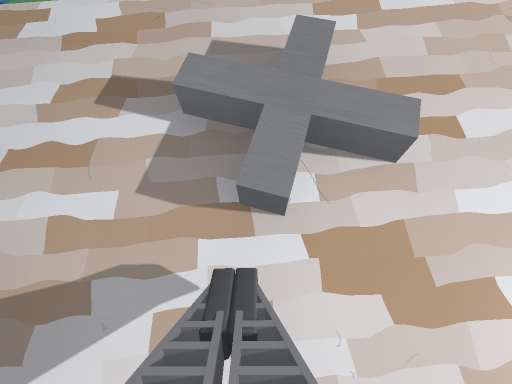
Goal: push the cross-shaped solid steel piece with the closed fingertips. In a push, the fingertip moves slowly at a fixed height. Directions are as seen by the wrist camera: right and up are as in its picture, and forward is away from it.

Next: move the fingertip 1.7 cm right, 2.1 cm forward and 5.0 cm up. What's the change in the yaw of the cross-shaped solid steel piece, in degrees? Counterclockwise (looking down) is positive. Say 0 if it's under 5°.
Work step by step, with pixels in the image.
The push goes from (236, 280) to (276, 158).
In the image, it goes mostly up.
The center of mass is at (291, 107). Projected to the push's height, it's at (291, 102).
The push's line passes through the center of mass.
Pushing up, through the center of mass, slides it with almost no turn.
Answer: 0

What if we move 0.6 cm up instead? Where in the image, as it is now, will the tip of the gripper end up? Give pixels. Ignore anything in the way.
(236, 266)

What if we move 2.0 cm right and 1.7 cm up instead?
(288, 235)
